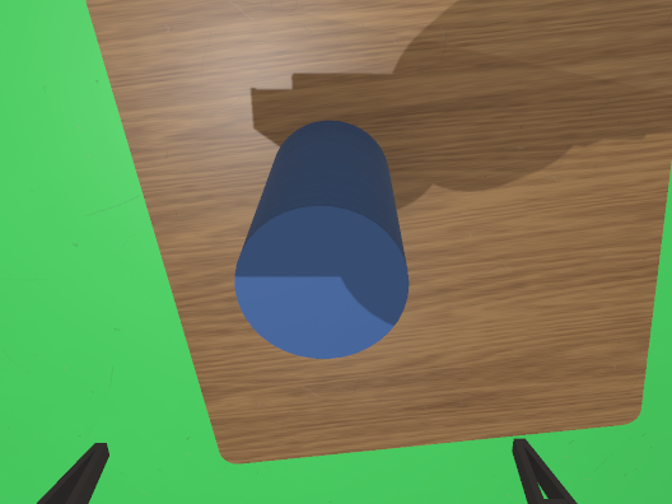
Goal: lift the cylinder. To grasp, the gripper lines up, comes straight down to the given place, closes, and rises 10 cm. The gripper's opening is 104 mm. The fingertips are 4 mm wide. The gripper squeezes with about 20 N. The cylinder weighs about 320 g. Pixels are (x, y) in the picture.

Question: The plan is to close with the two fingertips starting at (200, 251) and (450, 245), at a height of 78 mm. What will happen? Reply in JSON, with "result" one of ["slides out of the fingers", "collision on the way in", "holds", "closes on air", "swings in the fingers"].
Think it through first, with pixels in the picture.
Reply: Way in: clear.
The fingers overlap it by 40 mm from their tips.
Width at the pads: 61 mm
Once gripped, the pads press on it head-on.
Weight: about 320 g
Center of mass: (327, 222), 4 mm horizontally from the middle of where it's gripped
The pads can hold that.
Answer: {"result": "holds"}
